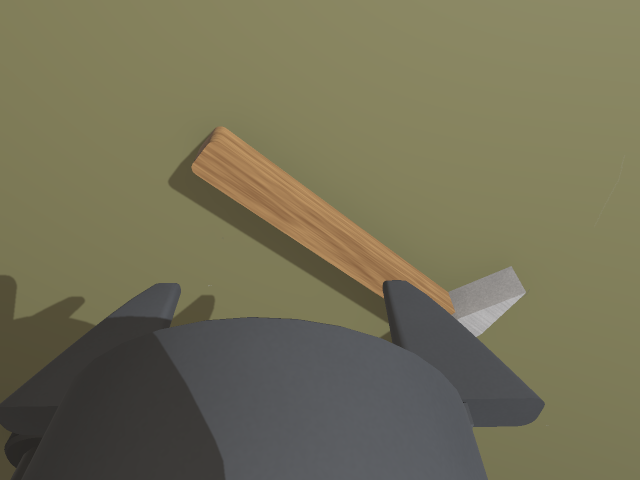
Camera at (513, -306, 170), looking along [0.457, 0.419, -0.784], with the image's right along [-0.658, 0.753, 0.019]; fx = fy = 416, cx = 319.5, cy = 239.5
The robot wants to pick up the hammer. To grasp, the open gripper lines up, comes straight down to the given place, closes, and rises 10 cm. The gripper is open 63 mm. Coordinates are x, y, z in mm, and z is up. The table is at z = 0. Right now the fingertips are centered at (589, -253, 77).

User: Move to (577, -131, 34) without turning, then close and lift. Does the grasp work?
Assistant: No.

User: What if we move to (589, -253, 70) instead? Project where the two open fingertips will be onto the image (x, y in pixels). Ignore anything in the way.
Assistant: (186, 271) and (379, 269)

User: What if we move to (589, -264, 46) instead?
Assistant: (175, 212) and (350, 210)

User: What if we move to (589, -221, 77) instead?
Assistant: (265, 331) and (447, 328)

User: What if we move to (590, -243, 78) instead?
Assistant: (206, 306) and (401, 304)

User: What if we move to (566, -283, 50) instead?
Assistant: (153, 141) and (357, 139)

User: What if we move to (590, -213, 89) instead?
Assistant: (276, 370) and (465, 367)

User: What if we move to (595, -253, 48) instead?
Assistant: (191, 241) and (360, 239)

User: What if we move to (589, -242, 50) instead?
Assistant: (225, 250) and (393, 248)
